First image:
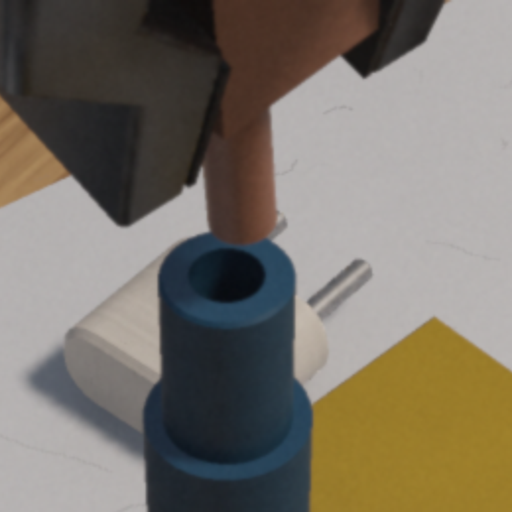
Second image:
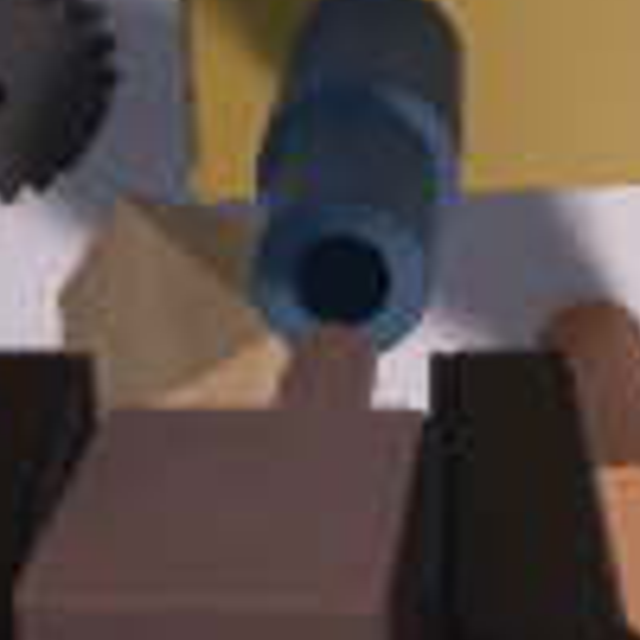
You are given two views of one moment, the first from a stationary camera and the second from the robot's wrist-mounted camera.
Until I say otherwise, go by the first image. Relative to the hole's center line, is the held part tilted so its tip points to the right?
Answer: Yes
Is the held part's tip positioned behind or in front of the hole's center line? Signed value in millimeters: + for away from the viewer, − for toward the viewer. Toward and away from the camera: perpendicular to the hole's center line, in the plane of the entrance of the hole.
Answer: -1.7
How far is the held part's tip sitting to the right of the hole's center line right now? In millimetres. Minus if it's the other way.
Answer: +1.5
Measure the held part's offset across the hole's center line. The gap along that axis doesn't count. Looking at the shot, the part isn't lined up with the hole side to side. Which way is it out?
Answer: Right
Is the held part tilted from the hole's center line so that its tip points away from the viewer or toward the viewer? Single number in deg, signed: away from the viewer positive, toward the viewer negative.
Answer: +3
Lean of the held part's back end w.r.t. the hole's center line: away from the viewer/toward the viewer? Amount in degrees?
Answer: Toward, 3 degrees
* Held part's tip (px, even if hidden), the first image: (242, 224)
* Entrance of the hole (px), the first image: (226, 275)
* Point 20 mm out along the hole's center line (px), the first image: (225, 118)
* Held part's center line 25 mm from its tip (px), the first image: (227, 25)
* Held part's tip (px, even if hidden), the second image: (334, 361)
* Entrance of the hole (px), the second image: (341, 281)
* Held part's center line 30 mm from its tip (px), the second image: (257, 611)
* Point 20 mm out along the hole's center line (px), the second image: (320, 413)
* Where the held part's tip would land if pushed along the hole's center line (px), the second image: (342, 310)
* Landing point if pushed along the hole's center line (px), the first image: (242, 287)
